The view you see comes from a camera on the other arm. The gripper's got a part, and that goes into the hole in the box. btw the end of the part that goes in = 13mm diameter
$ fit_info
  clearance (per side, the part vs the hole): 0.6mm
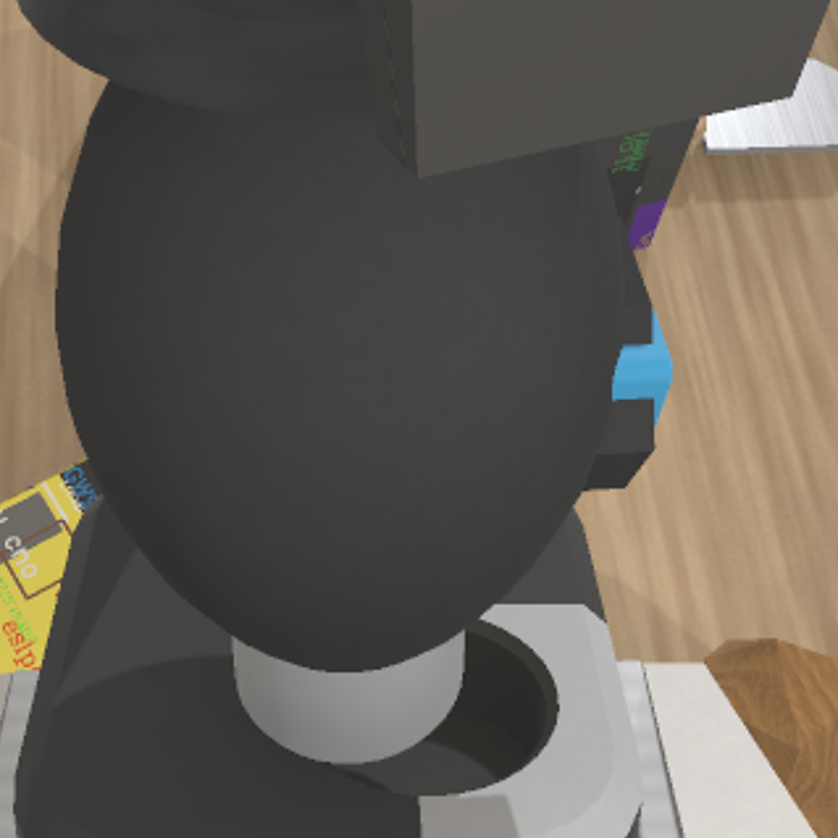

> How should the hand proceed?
Tilt the part's back end 11° farther from the camera, pivoting on its tip. Shift the part 4 mm right. Then slide it straight in.
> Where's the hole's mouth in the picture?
(424, 695)
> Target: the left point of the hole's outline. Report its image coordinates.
(301, 693)
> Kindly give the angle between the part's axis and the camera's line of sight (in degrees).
38°
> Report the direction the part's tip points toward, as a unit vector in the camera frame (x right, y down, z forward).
[-0.01, 0.78, 0.63]
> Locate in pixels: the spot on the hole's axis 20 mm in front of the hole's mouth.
(434, 399)
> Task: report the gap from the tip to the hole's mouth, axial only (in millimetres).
2 mm
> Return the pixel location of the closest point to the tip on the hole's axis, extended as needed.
(425, 675)
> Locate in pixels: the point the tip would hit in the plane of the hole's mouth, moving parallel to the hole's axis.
(349, 691)
